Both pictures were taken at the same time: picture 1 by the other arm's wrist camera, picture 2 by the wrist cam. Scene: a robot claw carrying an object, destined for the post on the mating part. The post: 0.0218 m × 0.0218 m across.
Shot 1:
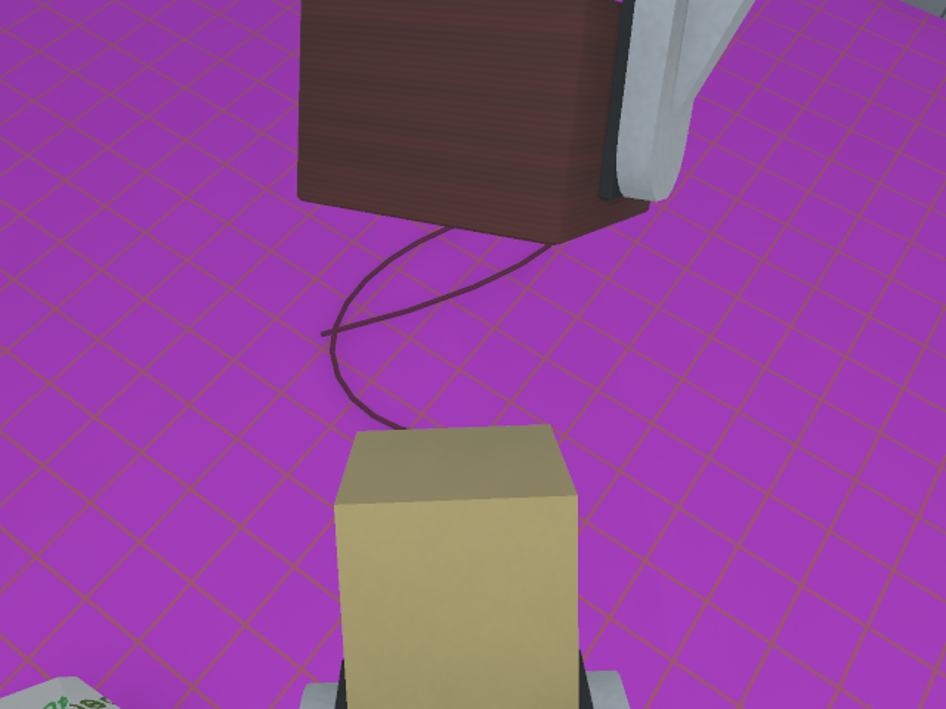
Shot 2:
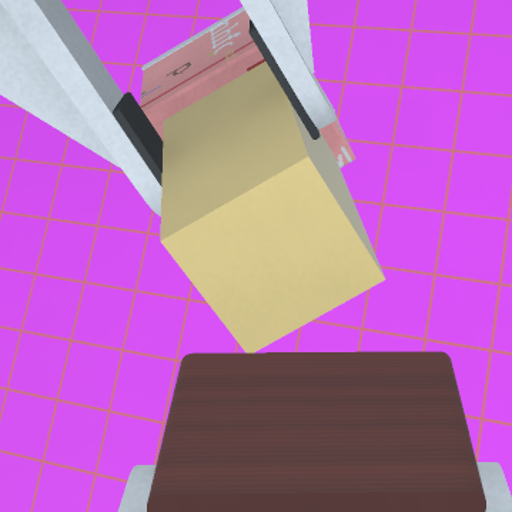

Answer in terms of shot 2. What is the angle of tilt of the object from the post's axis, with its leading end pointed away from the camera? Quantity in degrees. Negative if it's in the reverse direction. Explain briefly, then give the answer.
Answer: If it were straight, the object would be seen about 44° from end-on
It's seen about 41° from end-on
Its rear end leans 44 - 41 = 3° towards the camera, so its leading end points away from the camera
So: 3
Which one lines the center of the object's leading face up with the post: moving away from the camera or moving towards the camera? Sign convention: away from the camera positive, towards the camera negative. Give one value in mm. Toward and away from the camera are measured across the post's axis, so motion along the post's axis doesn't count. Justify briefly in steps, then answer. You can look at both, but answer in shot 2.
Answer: Shot 2: leading end at [316, 458], post at [276, 261]
Shot 1: leading end at [483, 205], post at [454, 459]
Let g be the gap along the axis, d the offset away from shot 2's camera, and s the offset to the right in shot 2
s ≈ -0.1 mm
In shot 2 it looks 22.4 mm out along the axis: 0.52 g + 0.85 d = 22.4
In shot 1 it looks 26.8 mm out along the axis: 0.94 g + 0.31 d + 0.11 s = 26.8
Solving: g = 24.8 mm, d = 11.2 mm
So: -11.2
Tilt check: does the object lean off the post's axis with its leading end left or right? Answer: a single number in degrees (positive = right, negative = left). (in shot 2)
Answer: 8
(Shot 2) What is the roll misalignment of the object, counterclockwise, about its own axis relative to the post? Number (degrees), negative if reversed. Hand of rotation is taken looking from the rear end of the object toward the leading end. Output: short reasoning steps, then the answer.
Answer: Across its leading end, its midline runs from [188, 459] to [444, 457]
Matched to the post, that would run from [207, 507] to [431, 406]
So it's rolled about 29° clockwise
So: -29
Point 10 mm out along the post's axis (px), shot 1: [451, 363]
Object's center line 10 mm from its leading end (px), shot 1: [491, 109]
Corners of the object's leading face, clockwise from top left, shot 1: [290, 199], [433, 177], [651, 211], [556, 247]
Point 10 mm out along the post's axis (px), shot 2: [285, 303]
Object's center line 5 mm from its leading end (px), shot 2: [316, 490]
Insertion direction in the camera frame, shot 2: [-0.16, -0.42, 0.89]
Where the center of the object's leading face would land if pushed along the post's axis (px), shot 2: [290, 330]
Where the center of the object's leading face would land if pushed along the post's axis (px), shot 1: [488, 427]
